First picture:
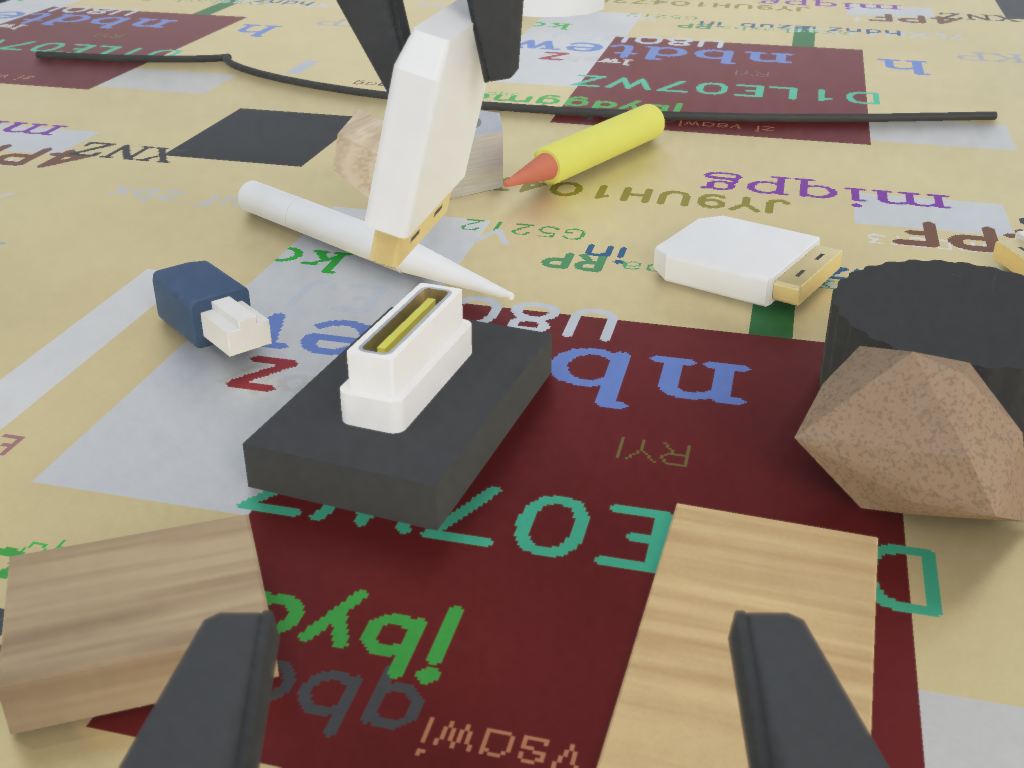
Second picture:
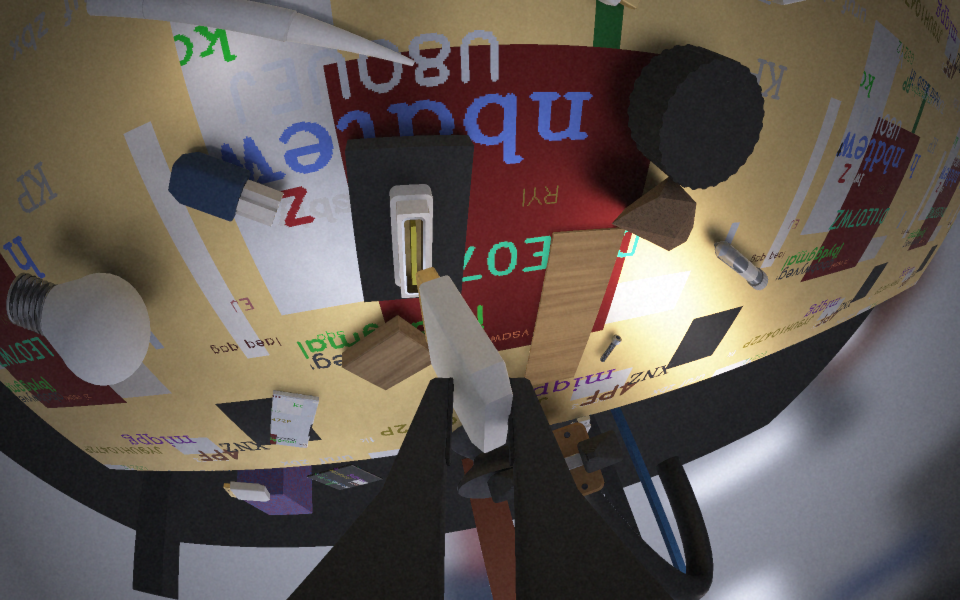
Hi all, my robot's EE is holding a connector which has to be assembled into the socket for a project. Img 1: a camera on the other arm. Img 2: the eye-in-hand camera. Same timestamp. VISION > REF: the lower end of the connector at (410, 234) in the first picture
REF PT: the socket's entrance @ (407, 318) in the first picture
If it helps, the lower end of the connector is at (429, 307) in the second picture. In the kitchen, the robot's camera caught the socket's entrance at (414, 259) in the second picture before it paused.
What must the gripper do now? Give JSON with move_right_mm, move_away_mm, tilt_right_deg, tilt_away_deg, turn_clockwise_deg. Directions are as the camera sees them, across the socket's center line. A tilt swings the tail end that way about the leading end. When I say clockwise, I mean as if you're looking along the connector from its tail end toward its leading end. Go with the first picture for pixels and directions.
{"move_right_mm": -1.4, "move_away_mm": 3.8, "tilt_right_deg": -13, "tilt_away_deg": 6, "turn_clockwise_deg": 5}
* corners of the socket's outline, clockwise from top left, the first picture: (360, 349), (425, 287), (450, 291), (387, 354)
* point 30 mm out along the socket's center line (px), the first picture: (401, 186)
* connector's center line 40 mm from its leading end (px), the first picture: (450, 44)
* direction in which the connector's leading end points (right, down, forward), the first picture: [-0.23, 0.81, 0.53]
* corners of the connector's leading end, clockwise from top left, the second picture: (414, 271), (434, 265), (441, 336), (426, 342)
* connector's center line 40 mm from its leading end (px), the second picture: (487, 411)
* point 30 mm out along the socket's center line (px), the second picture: (423, 323)
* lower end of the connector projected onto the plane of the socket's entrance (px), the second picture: (422, 264)
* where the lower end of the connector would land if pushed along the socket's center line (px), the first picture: (414, 326)
